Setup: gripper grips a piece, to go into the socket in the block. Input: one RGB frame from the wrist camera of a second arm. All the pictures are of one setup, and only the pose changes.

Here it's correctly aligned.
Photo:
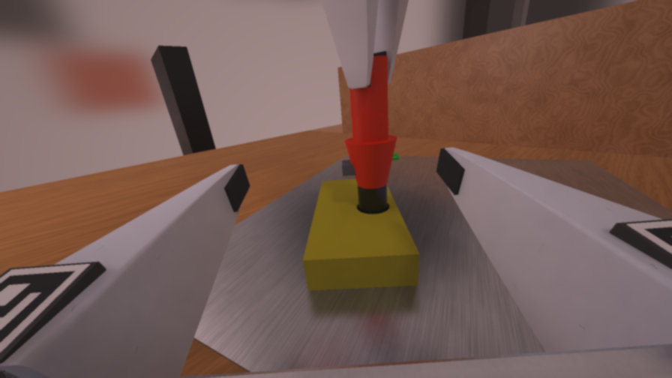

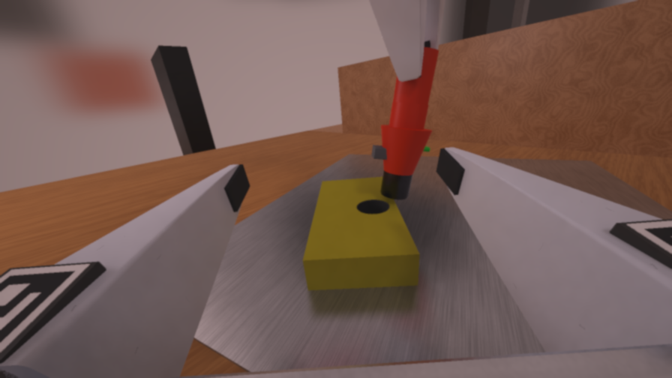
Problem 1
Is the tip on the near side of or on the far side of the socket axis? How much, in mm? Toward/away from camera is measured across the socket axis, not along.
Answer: 10.2 mm to the far side
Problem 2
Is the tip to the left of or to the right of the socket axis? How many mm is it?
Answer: 16.0 mm right
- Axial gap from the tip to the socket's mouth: 4.9 mm

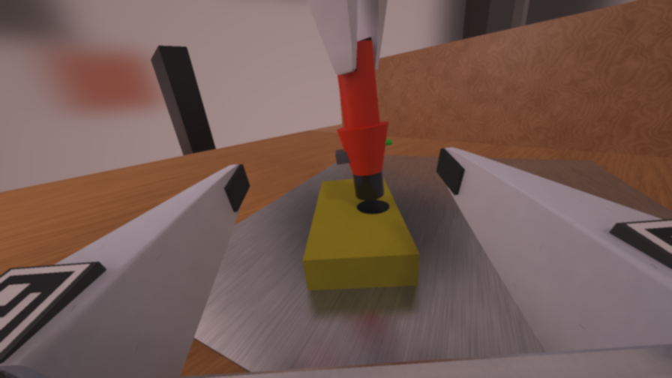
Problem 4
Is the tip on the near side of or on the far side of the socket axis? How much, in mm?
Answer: 1.1 mm to the far side
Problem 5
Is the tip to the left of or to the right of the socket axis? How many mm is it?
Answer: 1.8 mm left
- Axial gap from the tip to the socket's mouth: 9.0 mm

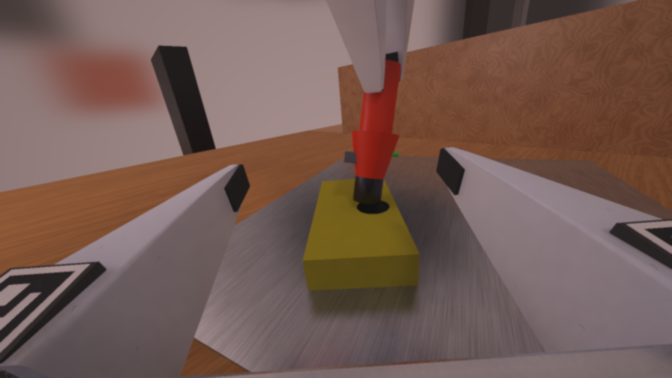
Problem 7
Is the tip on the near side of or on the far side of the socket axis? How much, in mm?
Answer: 2.6 mm to the far side
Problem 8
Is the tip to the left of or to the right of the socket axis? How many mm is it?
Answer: 4.7 mm left
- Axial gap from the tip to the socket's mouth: 3.2 mm
